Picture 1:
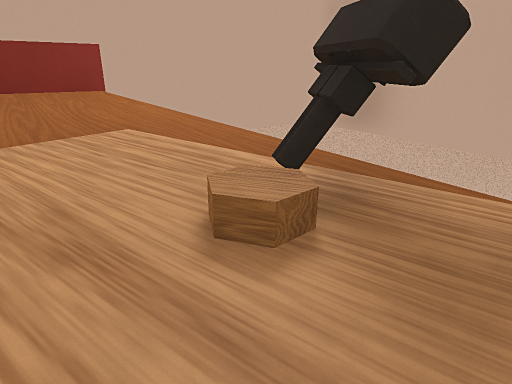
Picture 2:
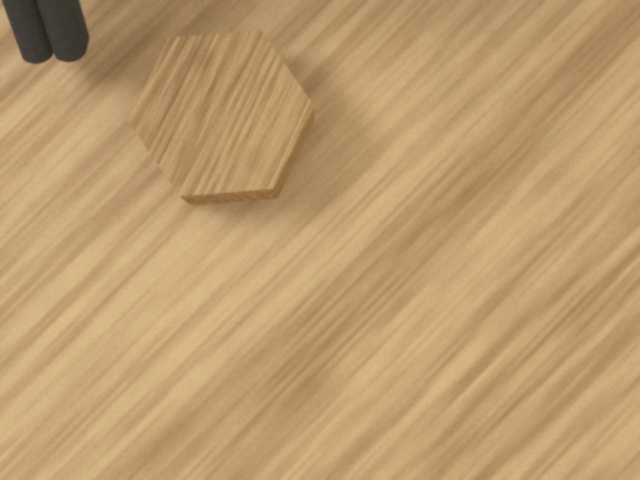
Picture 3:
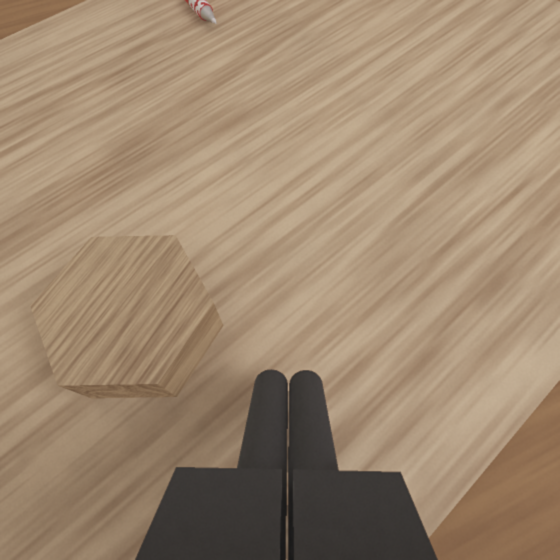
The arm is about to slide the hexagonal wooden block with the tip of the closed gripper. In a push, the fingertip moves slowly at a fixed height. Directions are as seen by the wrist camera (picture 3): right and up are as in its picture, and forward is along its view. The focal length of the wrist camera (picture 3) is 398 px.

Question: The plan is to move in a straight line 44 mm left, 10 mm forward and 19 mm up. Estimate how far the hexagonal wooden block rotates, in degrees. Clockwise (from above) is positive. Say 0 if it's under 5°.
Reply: 0

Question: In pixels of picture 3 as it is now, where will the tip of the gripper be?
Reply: (169, 333)

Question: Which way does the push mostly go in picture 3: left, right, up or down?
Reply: left

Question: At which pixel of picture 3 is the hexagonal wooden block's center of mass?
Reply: (133, 316)

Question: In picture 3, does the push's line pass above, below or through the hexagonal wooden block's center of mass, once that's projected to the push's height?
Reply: Through it
